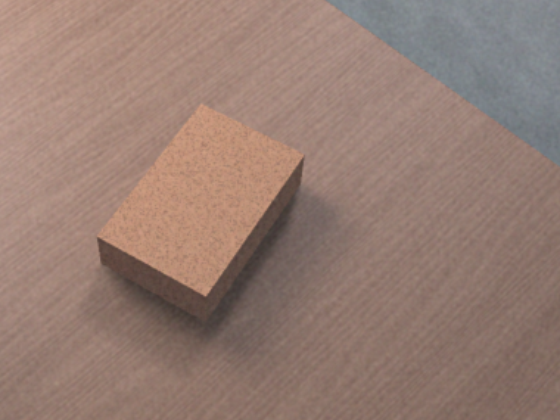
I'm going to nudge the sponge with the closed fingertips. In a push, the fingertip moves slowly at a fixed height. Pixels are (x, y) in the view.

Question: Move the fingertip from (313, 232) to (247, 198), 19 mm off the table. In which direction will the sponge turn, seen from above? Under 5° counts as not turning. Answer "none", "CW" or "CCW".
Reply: CCW

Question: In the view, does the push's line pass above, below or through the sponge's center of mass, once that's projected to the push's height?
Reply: Above it

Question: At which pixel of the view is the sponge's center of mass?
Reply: (203, 208)
